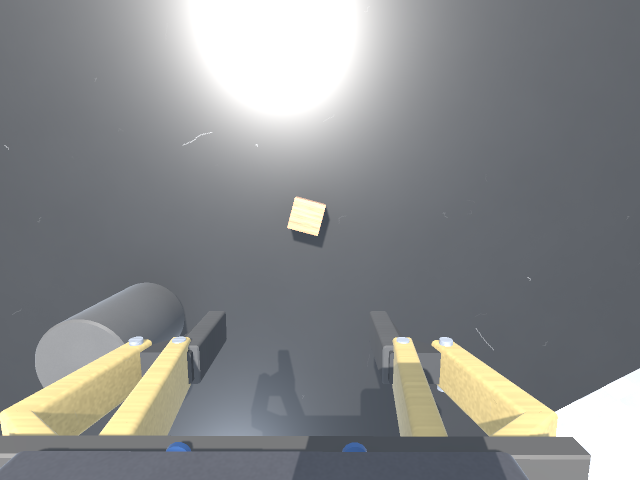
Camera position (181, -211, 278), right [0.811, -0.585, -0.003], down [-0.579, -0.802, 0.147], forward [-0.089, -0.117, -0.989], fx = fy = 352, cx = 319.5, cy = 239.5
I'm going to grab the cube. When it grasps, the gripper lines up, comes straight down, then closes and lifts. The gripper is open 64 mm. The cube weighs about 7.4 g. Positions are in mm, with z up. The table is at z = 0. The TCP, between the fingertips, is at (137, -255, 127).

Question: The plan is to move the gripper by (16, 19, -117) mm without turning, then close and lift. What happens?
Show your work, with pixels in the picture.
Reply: Open fingertips: (268, 236) and (351, 236)
Their height above the table: 11 mm
Way in: clear.
The fingers overlap it by 13 mm from their tips.
They meet a corner or a slope.
That's too steep for friction to hold.
Answer: It slips out as the fingers close.

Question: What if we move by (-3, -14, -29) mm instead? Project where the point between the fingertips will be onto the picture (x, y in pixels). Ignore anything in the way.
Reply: (311, 327)

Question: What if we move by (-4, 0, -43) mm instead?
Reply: (296, 301)

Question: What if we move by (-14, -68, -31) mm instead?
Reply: (353, 412)

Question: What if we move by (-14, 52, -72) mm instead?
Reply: (239, 230)
